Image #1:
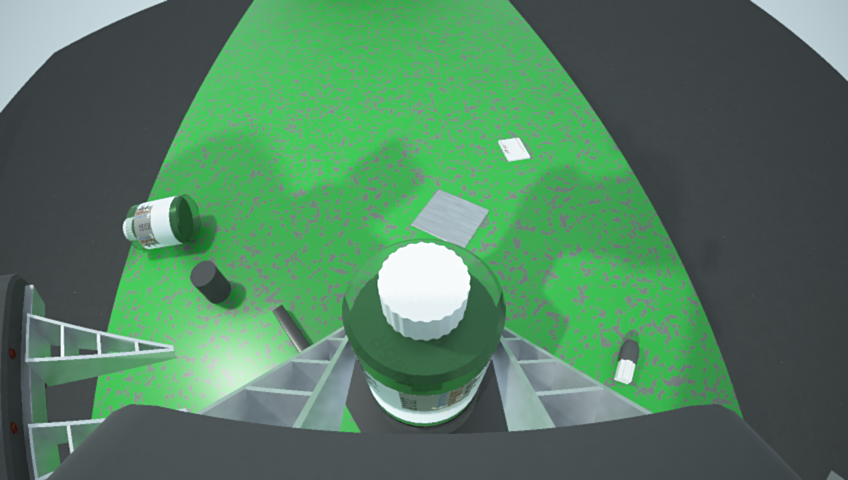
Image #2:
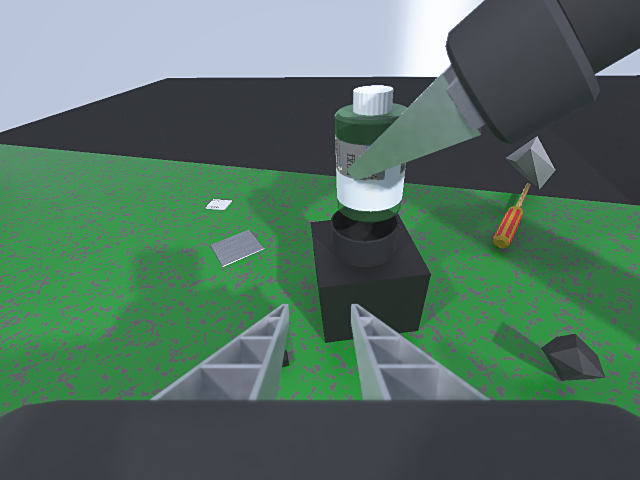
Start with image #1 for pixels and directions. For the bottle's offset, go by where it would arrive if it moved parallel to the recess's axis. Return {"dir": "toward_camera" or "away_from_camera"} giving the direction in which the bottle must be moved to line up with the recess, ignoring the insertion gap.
{"dir": "away_from_camera"}
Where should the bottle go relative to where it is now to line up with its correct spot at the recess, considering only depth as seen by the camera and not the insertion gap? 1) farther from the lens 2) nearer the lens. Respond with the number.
1
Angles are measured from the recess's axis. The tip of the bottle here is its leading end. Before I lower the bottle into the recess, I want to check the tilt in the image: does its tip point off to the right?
No
